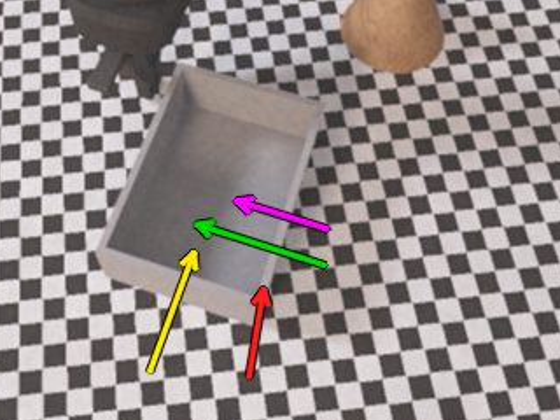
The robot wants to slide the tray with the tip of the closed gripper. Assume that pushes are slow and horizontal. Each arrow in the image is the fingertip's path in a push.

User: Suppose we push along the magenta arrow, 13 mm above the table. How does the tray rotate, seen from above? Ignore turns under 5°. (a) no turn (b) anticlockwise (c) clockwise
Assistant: a
